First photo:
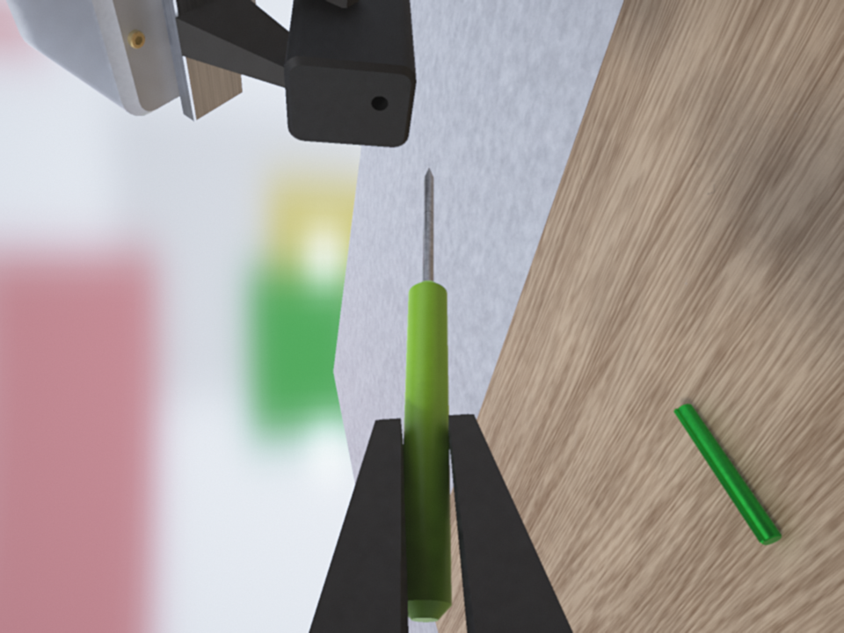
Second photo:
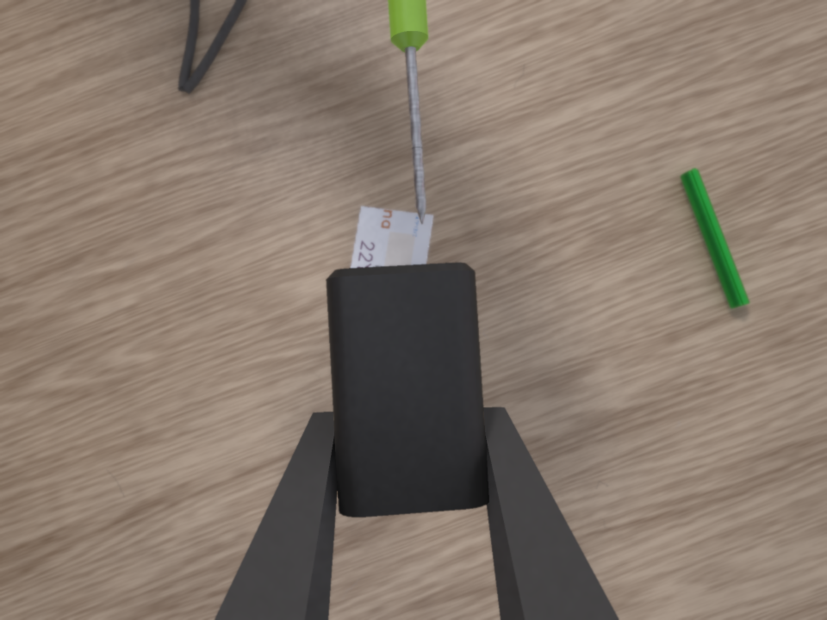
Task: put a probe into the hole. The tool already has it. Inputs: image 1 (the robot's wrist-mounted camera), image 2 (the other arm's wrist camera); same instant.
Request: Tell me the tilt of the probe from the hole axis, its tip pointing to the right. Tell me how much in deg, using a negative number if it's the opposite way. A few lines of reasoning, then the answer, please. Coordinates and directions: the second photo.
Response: Tip at [422, 224]
30 mm back along its center line: [412, 77]
If it were straight, that would be at [413, 81]
The difference has a component of 1.6 px to the left
At about 4.82 px/mm, that's 1.6 / 4.82 = 0.3 mm
Its back end leans asin(0.3 / 30) = 1° that way, so its tip points to the right
Answer: 1

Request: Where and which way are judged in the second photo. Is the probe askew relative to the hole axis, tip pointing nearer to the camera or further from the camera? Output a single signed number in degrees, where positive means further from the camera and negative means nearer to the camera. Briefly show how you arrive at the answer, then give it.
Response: Tip at [422, 224]
30 mm back along its center line: [412, 77]
If it were straight, that would be at [413, 81]
The difference has a component of 4.3 px nearer to the camera
At about 2.04 px/mm, that's 4.3 / 2.04 = 2.1 mm
Its back end leans asin(2.1 / 30) = 4° that way, so its tip points further from the camera
Answer: 4

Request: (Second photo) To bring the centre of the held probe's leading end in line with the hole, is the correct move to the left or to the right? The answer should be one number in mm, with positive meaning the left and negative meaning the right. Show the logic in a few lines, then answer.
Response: Tip at [422, 224], hole at [385, 277]
Gap along the axis ≈ 11.7 mm
Pushed straight in, it lands at [425, 280]
Its miss has a component of 39.5 px to the right
Scale that way ≈ 5.09 px/mm
Offset = 39.5 / 5.09 = 7.8 mm
Answer: 7.8

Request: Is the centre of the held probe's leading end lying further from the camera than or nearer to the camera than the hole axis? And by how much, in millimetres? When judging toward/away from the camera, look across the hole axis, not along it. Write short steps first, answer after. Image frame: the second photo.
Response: The second photo: tip at [422, 224], hole at [385, 277]
The first photo: tip at [429, 168], hole at [379, 103]
Let g be the gap along the axis, d the offset away from the second photo's camera, and s the offset to the right in the second photo
s ≈ 7.8 mm
In the second photo it looks 10.6 mm out along the axis: 1.0 g - 0.08 d = 10.6
In the first photo it looks 11.4 mm across the axis (right is positive): 0.99 d - 0.14 s = 11.4
Solving: g = 11.6 mm, d = 12.6 mm
Answer: 12.6 mm further
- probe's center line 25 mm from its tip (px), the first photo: [428, 246]
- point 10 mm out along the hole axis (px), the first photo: [380, 131]
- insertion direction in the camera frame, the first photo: [-0.05, -0.83, 0.56]
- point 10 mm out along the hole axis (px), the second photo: [382, 223]
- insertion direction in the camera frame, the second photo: [0.06, 1.00, -0.02]
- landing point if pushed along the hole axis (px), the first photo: [426, 136]
